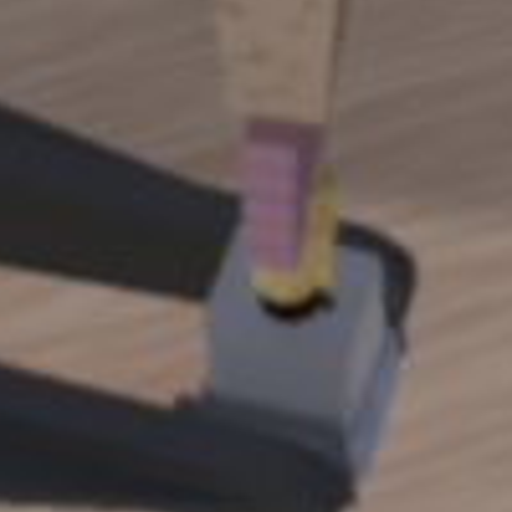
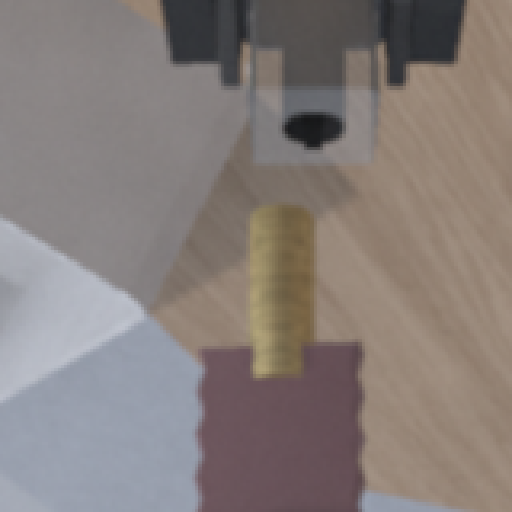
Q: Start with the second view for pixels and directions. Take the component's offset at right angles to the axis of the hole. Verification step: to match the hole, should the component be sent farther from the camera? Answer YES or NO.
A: NO

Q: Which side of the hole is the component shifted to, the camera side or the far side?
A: The far side, 1 mm.

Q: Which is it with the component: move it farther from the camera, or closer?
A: Move it closer to the camera, 1 mm.

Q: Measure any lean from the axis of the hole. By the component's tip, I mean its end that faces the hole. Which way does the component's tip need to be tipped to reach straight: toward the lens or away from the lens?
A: Away from the lens, by 3°.

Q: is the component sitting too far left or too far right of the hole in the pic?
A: too far left

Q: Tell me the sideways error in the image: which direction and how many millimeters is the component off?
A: Left, 3 mm

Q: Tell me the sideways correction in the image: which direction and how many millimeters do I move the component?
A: Right, 3 mm

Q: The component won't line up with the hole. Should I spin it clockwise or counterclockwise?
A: Spin it 7° clockwise.
